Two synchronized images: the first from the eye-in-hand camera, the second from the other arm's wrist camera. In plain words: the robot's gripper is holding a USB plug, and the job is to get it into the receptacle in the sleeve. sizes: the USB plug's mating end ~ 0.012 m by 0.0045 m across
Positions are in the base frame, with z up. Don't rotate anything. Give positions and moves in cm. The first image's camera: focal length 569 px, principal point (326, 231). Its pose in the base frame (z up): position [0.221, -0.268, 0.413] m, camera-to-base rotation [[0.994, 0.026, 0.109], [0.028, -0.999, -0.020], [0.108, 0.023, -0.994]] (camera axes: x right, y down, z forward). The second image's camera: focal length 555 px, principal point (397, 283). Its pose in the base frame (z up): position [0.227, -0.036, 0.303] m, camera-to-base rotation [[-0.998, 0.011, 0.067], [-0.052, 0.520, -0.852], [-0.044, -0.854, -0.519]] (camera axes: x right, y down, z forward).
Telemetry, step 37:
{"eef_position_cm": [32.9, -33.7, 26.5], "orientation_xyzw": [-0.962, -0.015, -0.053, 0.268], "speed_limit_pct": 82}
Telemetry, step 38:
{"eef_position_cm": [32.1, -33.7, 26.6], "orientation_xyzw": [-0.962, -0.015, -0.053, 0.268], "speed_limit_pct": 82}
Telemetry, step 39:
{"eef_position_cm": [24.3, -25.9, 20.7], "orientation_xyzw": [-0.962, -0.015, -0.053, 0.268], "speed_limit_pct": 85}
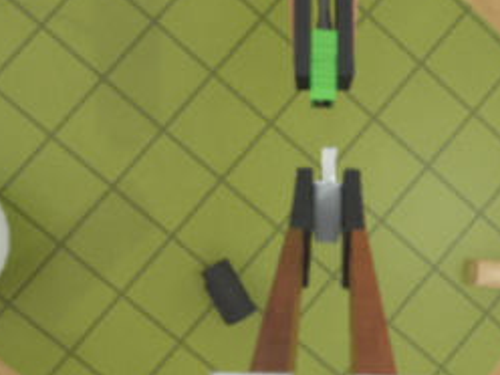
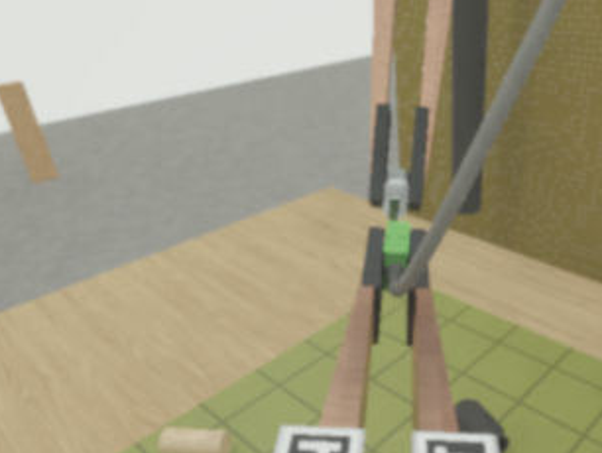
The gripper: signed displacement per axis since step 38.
[-7.8, 7.8, -5.9]
